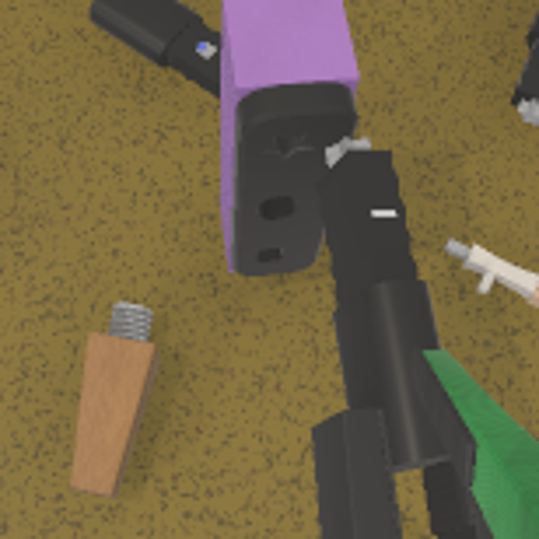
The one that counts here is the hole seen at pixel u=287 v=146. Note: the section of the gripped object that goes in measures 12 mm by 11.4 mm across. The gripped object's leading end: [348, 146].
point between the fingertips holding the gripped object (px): [398, 413]
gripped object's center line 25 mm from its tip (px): [365, 233]
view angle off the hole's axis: 62.9 degrees
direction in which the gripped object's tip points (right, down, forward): [-0.13, -0.91, 0.39]
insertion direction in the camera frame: [-0.12, -0.90, 0.41]
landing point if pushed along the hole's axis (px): [345, 132]
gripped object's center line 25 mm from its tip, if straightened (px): [365, 232]
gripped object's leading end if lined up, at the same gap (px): [289, 159]
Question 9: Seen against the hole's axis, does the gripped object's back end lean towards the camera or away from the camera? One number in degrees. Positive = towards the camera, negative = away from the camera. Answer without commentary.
-1.2
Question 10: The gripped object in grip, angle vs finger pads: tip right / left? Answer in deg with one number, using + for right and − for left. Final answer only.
-1.5
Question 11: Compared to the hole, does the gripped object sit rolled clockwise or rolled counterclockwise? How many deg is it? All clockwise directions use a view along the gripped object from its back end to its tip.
Unclear from this view: somewhere between 28.0 degrees clockwise and 8.0 degrees counterclockwise. I'd look again from closer, or from another side.
